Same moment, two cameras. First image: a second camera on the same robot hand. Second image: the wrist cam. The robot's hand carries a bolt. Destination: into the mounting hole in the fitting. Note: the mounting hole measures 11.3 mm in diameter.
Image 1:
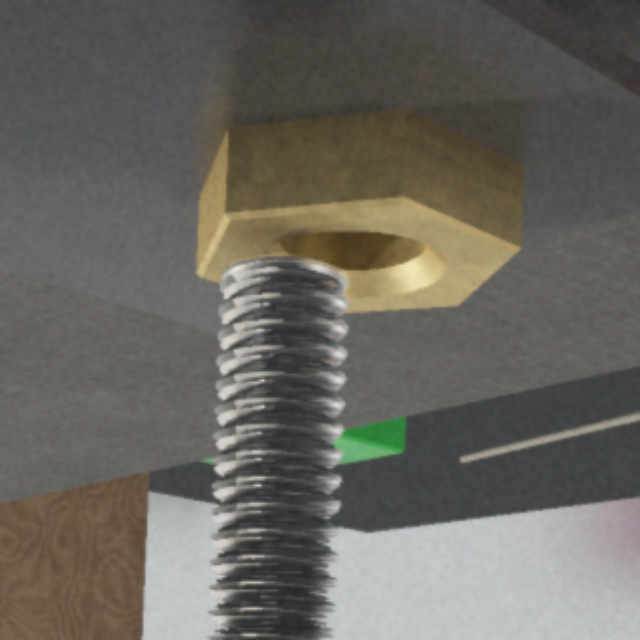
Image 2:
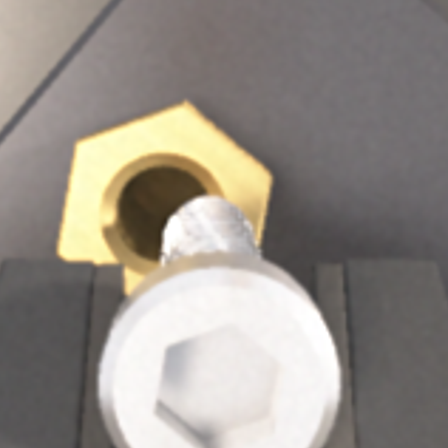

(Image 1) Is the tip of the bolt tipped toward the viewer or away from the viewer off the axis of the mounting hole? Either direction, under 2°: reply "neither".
neither

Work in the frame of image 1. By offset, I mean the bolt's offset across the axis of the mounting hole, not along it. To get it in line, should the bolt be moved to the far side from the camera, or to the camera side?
To the far side from the camera, 2.7 mm.

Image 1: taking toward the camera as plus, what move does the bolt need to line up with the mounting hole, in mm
-2.7 mm

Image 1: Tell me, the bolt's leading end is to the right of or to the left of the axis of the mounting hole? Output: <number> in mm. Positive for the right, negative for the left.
-5.1

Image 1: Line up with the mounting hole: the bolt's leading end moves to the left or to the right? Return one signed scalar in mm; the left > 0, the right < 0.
-5.1
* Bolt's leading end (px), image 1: (285, 274)
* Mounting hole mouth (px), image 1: (352, 266)
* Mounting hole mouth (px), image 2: (163, 216)
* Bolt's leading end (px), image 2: (210, 239)
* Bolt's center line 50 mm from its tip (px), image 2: (216, 336)
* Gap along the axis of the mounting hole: 1.7 mm
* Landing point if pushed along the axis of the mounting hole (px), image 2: (209, 237)
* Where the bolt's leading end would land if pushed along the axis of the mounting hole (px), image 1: (286, 252)

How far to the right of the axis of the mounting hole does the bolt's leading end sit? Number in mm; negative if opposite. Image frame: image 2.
5.3
